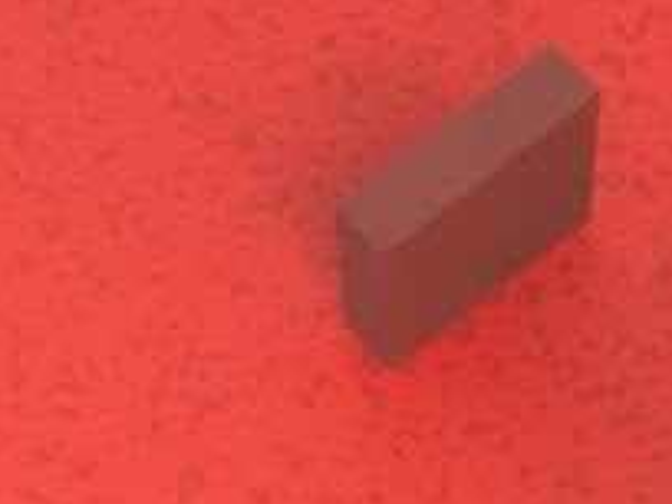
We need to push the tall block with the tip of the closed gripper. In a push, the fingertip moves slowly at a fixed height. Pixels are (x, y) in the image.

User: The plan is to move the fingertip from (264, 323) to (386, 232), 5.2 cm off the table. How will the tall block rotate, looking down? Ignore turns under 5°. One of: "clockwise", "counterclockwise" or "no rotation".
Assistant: no rotation
